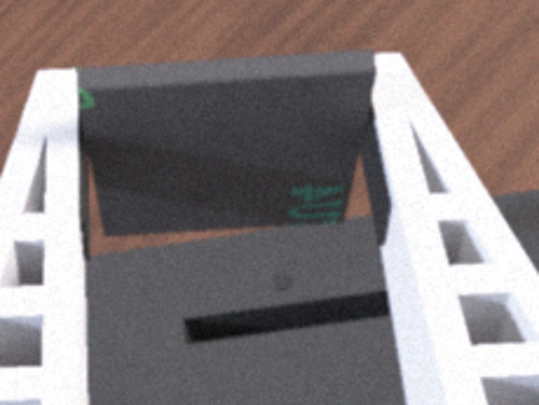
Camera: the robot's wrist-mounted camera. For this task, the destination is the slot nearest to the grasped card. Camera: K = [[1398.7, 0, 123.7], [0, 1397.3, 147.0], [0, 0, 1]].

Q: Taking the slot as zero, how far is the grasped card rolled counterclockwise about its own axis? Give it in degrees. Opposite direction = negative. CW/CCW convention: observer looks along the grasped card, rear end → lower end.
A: -3
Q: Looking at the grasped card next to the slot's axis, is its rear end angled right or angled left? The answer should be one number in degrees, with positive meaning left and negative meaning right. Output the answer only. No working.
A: -6
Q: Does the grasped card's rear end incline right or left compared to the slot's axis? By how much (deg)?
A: Right, 6°
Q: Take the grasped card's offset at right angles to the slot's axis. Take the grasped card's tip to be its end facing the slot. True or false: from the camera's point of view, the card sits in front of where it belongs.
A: False
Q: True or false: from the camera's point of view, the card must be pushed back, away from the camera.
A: False
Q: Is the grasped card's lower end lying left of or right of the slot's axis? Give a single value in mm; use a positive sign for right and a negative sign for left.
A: -5
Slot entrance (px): (287, 317)
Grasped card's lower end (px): (223, 221)
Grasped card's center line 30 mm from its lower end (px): (225, 80)
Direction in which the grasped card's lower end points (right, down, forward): [0.06, 0.43, 0.90]
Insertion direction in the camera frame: [0.16, 0.40, 0.90]
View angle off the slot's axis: 17°
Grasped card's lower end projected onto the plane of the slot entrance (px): (247, 314)
